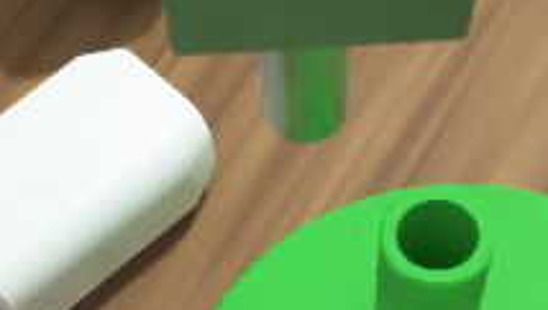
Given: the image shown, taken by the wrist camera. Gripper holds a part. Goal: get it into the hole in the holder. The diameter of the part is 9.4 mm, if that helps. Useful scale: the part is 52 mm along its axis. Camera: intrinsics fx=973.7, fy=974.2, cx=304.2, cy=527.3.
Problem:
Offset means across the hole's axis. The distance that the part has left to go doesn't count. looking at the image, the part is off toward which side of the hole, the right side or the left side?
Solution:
the left side
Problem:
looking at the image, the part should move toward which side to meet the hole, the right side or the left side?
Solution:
the right side
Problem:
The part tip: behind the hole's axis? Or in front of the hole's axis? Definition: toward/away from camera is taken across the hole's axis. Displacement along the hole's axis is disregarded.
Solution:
Behind
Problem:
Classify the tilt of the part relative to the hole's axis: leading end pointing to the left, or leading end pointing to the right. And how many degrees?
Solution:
Left, 1.0 degrees
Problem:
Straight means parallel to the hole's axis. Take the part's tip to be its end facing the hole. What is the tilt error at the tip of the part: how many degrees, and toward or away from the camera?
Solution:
7.4° away from the camera
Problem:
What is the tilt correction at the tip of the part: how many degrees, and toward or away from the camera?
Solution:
7.4° toward the camera
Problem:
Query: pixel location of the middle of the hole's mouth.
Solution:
(437, 234)
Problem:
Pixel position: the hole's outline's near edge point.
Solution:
(436, 270)
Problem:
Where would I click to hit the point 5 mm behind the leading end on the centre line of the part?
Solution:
(304, 74)
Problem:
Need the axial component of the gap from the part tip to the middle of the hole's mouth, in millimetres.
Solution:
10.4 mm
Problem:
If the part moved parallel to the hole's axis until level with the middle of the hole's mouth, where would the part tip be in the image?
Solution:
(309, 168)
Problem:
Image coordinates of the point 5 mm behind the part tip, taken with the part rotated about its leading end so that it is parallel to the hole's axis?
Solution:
(304, 69)
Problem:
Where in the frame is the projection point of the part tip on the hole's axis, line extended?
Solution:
(446, 175)
